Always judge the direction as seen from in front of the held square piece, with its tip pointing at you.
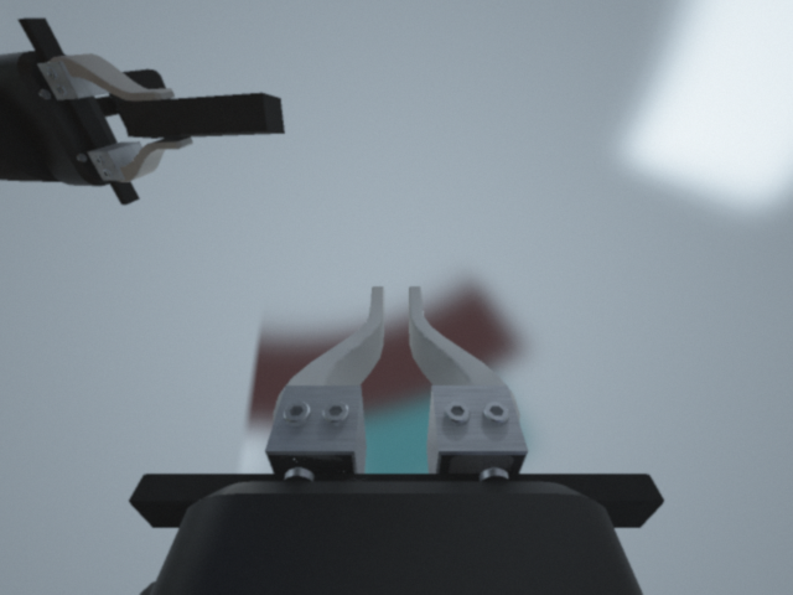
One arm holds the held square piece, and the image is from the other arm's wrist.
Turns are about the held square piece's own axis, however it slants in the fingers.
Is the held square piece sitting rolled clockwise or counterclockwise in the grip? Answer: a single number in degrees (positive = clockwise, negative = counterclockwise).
16
